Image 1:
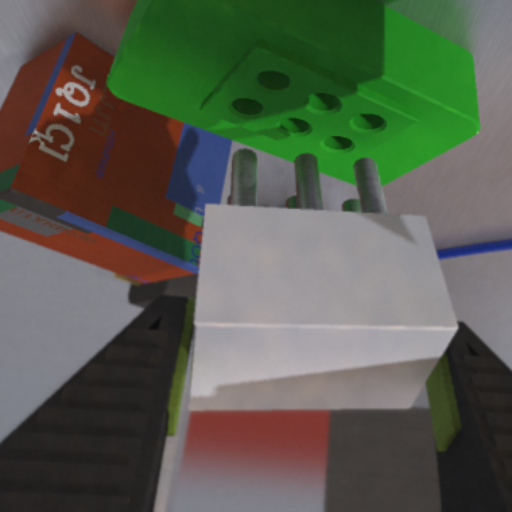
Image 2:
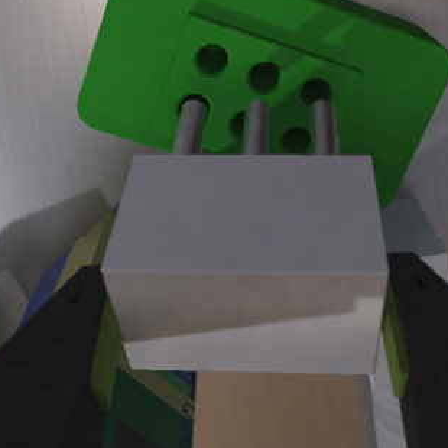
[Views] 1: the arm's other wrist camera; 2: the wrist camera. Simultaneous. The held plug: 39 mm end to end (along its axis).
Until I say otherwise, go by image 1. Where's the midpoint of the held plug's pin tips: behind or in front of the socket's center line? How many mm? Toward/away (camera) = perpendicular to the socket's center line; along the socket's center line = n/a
0.1 mm in front

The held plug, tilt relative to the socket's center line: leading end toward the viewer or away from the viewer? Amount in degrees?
18° away

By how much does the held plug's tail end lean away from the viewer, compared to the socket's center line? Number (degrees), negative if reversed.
-18

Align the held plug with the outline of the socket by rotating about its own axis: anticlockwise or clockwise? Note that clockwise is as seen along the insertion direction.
Clockwise

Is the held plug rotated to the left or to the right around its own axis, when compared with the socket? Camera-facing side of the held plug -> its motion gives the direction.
Left

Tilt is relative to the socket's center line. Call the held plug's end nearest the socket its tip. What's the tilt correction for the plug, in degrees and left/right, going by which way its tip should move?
8° right

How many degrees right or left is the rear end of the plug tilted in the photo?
8° right.

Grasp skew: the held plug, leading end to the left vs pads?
Yes

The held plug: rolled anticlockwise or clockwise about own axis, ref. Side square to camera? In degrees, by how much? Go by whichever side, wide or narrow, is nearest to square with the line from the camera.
12° clockwise
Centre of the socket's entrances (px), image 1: (307, 116)
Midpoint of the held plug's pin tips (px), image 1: (301, 182)
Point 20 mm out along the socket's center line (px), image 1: (299, 200)
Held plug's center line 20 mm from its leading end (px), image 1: (307, 265)
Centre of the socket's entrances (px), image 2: (255, 102)
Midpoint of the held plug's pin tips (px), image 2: (259, 133)
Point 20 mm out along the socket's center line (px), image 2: (260, 141)
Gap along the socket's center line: 16.2 mm
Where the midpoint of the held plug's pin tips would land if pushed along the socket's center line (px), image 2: (255, 102)
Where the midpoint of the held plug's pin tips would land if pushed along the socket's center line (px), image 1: (308, 116)
